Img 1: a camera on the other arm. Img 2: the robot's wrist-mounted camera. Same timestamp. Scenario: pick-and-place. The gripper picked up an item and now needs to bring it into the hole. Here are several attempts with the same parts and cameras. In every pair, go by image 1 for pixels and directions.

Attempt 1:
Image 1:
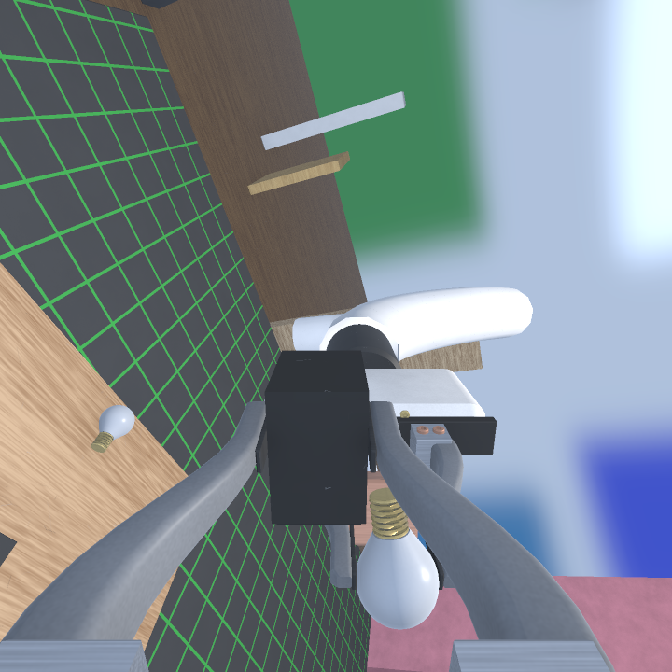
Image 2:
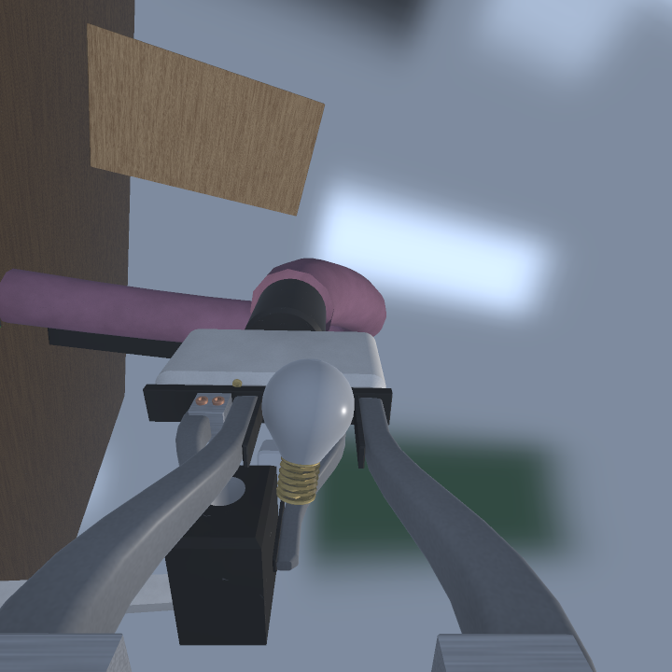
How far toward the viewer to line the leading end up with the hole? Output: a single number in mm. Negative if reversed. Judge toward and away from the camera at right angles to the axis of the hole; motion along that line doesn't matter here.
6.6
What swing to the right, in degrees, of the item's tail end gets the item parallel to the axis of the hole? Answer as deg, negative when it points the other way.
-7.6
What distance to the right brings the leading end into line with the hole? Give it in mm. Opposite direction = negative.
-22.3
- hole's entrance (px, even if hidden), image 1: [315, 496]

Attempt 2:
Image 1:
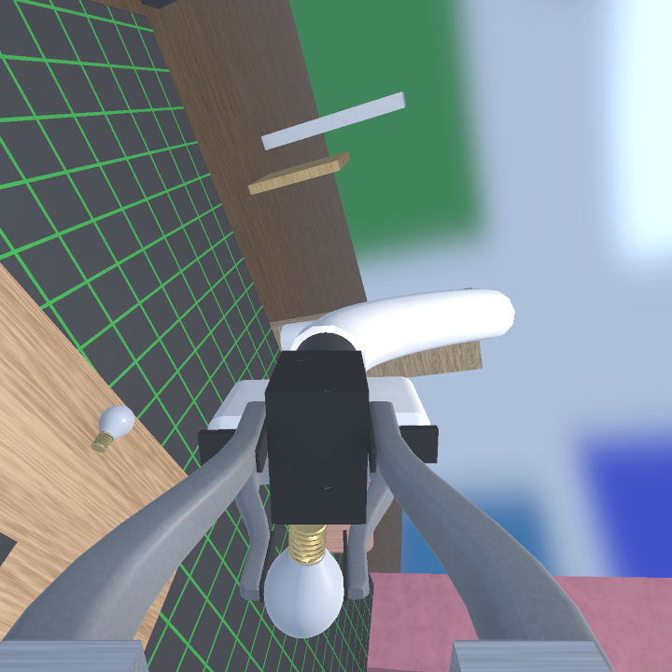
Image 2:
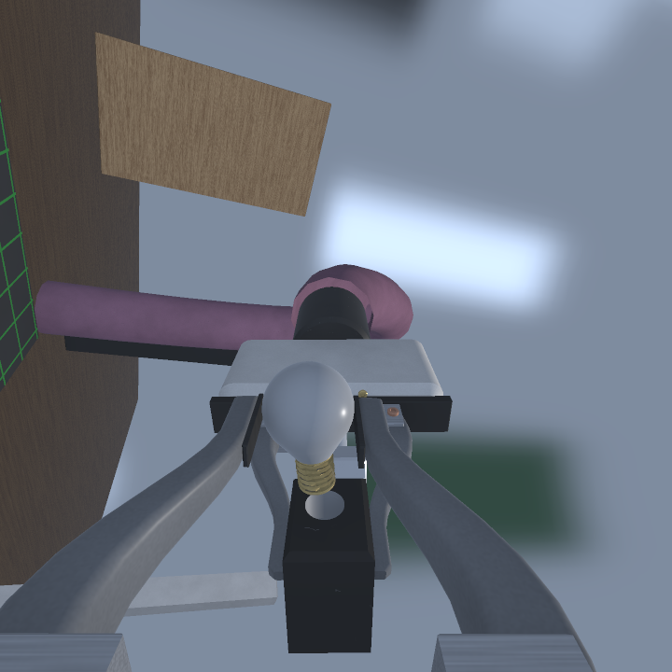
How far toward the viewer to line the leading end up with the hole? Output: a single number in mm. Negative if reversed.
0.0
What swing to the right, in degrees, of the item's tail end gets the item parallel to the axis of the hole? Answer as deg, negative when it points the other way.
4.2
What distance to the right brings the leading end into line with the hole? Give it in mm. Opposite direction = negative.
2.3
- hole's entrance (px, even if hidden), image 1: [315, 496]
